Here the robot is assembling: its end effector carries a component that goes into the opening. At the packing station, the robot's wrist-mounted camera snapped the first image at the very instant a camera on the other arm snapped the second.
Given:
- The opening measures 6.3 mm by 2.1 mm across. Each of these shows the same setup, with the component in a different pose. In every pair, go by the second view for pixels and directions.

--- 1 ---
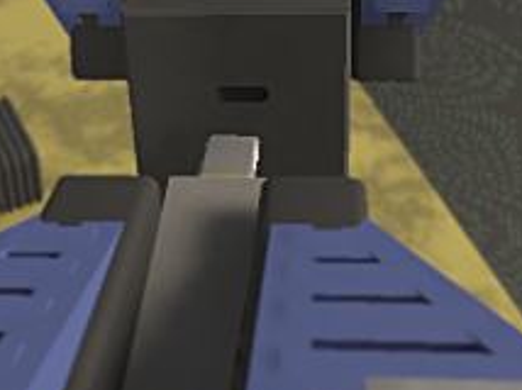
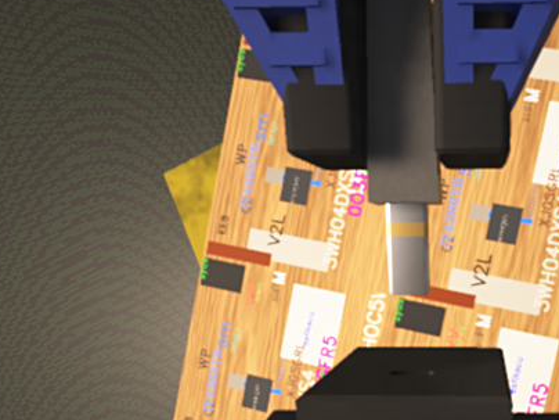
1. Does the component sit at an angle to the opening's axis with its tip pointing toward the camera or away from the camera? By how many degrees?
0°
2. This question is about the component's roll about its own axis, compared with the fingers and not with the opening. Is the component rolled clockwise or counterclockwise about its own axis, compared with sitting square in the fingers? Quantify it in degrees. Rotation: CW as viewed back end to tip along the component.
0°
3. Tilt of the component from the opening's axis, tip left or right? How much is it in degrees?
0°
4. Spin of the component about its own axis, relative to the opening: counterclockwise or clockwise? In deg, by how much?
0°
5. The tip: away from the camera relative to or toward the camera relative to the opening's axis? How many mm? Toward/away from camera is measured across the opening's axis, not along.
0.0 mm
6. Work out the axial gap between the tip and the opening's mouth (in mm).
10.9

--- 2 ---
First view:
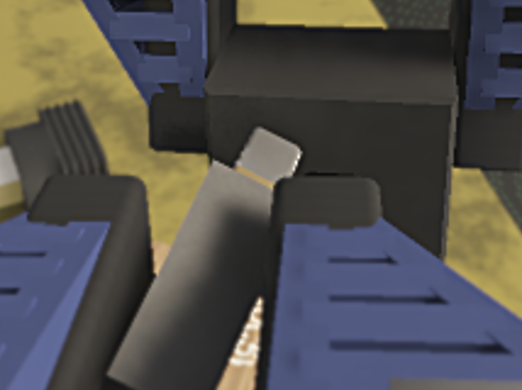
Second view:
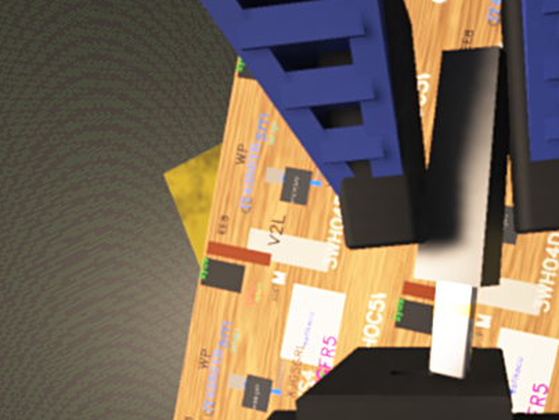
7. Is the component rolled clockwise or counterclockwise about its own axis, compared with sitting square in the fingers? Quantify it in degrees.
24° clockwise
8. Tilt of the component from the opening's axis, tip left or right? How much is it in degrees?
6° left
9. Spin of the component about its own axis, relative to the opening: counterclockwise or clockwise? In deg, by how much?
25° clockwise
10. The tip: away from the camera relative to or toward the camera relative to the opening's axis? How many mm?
6.0 mm toward
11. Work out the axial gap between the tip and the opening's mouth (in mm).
1.5

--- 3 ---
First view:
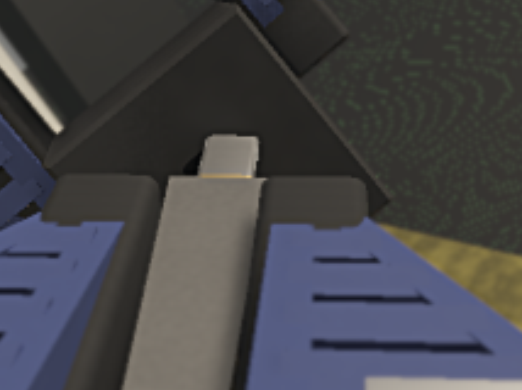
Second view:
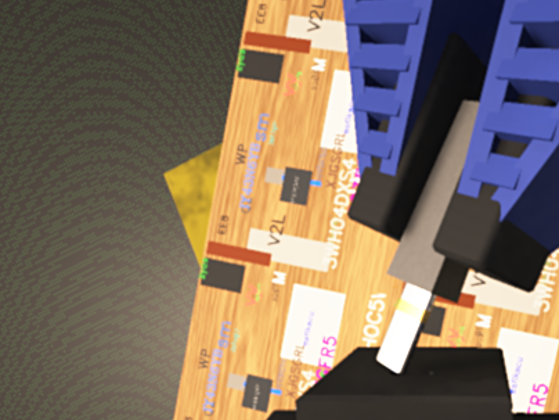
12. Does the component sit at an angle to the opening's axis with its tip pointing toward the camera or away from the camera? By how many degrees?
3° toward
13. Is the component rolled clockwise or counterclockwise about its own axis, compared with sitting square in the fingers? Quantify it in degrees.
0°
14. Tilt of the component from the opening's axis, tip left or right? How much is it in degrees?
23° left
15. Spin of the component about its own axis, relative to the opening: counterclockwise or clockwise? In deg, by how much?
37° clockwise
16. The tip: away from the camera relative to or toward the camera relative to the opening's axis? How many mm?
0.6 mm away
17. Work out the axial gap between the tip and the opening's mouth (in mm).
0.9

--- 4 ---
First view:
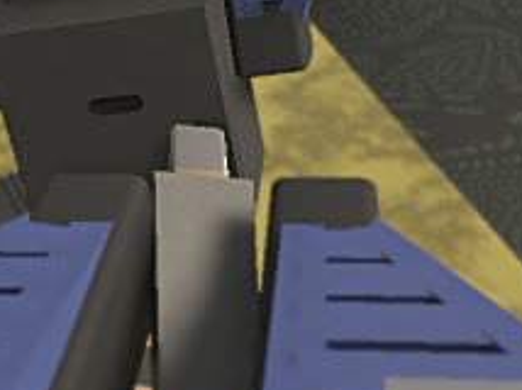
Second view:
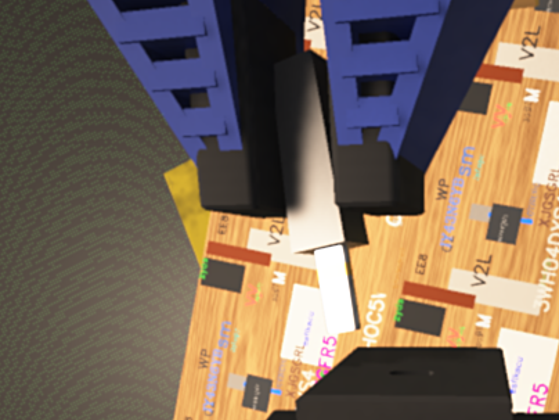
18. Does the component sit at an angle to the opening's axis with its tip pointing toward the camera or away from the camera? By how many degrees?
10° toward
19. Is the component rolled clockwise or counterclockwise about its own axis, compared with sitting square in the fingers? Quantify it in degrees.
12° clockwise
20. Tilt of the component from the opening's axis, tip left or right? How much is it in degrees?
6° right
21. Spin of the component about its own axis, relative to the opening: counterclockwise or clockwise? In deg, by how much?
20° clockwise
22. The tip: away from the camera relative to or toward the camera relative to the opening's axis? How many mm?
3.9 mm away
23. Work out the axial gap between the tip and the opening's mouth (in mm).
5.4

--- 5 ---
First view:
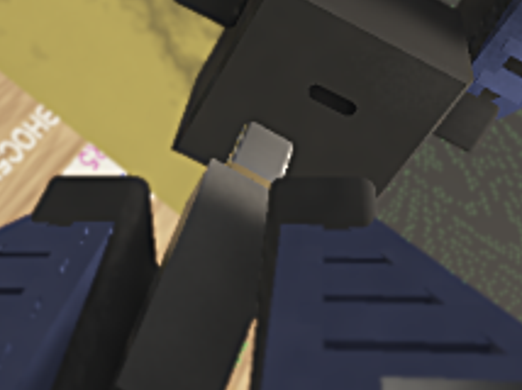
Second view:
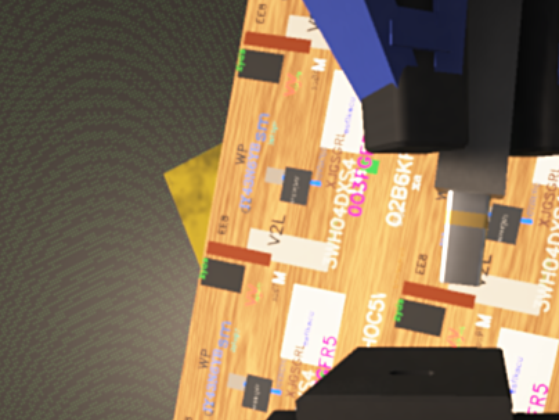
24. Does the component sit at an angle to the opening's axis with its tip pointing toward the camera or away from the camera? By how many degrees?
0°
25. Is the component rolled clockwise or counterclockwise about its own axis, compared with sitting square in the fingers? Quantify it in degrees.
28° clockwise
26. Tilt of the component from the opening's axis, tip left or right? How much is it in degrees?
7° left
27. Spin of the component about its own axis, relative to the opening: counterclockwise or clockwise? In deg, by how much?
1° counterclockwise
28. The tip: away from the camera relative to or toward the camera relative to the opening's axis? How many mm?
0.5 mm toward
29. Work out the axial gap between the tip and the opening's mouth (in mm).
12.2
